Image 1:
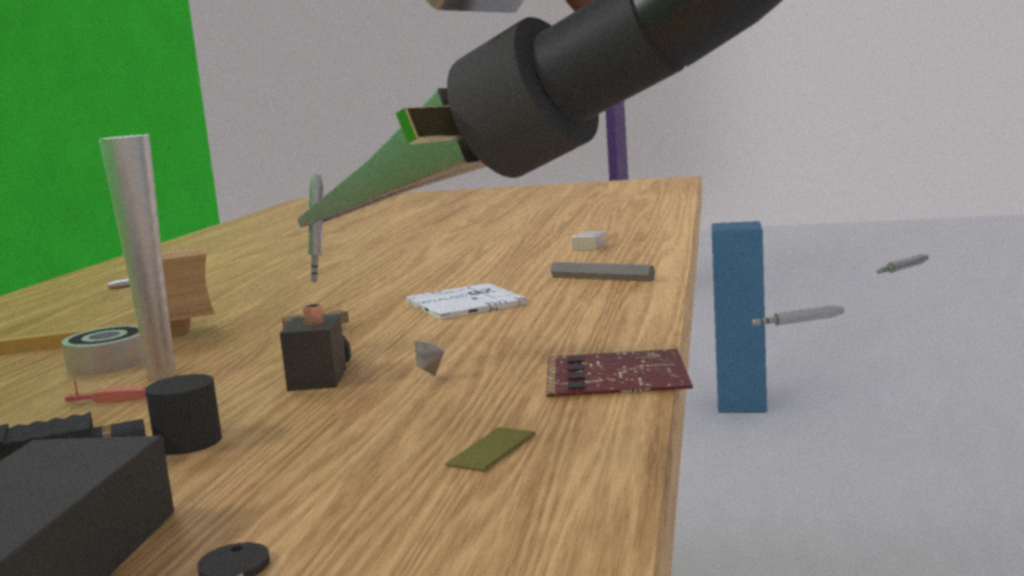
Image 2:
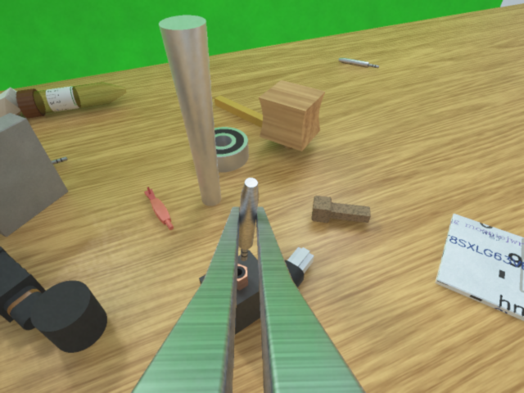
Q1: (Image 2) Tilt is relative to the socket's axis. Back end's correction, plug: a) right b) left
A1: b
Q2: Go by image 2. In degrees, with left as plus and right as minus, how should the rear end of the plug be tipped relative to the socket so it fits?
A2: +5°
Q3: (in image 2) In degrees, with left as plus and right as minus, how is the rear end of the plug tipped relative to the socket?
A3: -5°
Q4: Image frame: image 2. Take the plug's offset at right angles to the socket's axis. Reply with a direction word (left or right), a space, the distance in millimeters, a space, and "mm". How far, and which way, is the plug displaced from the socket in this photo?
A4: right 3 mm
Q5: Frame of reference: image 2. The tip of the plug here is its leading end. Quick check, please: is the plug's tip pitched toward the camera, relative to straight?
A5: No
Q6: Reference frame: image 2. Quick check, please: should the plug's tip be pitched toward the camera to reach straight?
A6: Yes
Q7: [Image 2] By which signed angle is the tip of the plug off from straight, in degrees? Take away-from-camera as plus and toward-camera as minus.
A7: +6°
